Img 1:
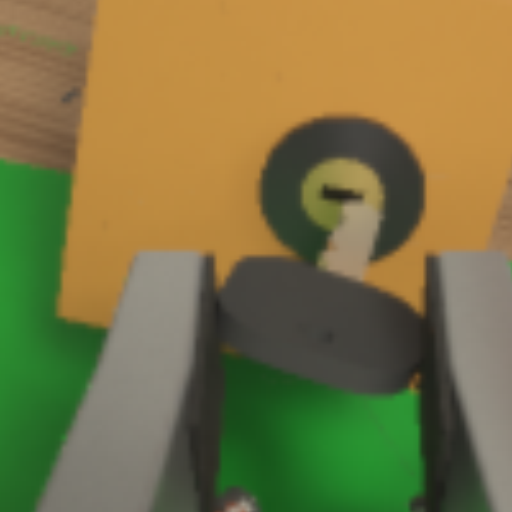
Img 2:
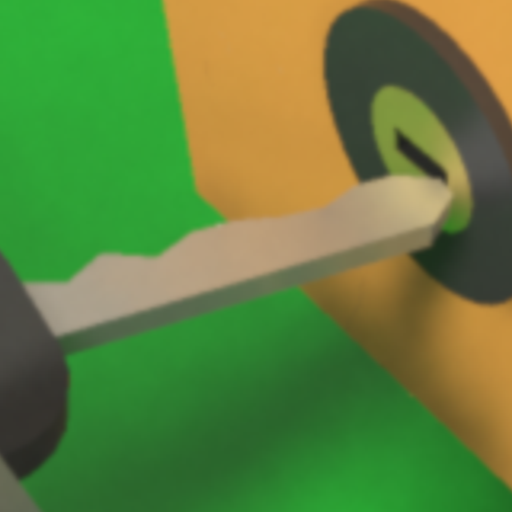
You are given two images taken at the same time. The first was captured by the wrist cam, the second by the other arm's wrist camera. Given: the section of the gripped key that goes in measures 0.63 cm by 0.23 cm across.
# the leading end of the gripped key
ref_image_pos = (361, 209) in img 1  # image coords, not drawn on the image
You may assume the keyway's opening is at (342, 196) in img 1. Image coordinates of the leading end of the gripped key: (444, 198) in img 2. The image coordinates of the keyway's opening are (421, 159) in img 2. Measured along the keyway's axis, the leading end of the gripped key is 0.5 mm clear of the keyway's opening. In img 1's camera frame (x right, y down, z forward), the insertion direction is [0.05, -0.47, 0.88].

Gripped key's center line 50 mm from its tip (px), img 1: (316, 337)
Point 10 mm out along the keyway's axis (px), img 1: (339, 228)
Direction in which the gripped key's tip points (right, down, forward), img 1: [0.13, -0.28, 0.95]
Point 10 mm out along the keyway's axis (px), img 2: (315, 219)
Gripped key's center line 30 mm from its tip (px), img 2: (77, 305)
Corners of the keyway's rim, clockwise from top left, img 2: (394, 125), (447, 169), (448, 194), (396, 150)
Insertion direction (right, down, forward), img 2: [0.78, -0.48, 0.41]
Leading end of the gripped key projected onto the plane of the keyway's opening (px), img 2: (449, 195)
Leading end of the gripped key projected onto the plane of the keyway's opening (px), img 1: (361, 208)

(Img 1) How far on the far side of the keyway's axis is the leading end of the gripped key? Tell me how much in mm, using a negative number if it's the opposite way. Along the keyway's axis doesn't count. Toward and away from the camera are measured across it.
2

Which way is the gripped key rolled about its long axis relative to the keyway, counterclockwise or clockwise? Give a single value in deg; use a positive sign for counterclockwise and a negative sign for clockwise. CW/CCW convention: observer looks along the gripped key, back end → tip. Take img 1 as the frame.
-4

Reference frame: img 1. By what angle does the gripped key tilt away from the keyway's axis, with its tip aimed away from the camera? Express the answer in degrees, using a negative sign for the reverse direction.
11

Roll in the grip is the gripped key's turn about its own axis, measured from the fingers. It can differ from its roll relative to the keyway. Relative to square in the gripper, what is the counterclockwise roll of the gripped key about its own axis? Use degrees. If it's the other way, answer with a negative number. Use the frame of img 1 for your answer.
-17

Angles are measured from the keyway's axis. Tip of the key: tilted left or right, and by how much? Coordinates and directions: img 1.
Right by 5°

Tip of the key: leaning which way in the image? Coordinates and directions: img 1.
Right

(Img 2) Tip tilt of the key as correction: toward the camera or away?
As correction, the tip should be tilted 3° toward the camera.
